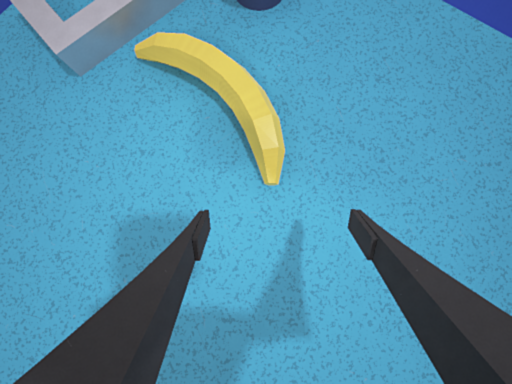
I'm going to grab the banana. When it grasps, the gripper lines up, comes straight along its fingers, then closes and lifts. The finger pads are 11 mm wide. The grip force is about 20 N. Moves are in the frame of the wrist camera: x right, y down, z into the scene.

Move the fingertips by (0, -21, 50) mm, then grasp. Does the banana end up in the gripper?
No

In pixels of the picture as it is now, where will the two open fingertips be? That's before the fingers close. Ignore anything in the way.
(223, 181) and (322, 180)

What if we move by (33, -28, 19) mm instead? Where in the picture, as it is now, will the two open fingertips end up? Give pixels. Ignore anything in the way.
(272, 167) and (392, 166)

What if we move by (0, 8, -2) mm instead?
(209, 235) and (350, 235)

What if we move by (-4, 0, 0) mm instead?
(202, 218) and (340, 217)

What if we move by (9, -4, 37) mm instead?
(234, 206) and (340, 205)

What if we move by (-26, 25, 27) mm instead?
(176, 253) and (288, 253)

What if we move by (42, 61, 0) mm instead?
(292, 338) and (431, 338)

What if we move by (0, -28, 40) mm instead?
(221, 171) and (325, 170)

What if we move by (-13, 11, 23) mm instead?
(195, 233) and (312, 232)
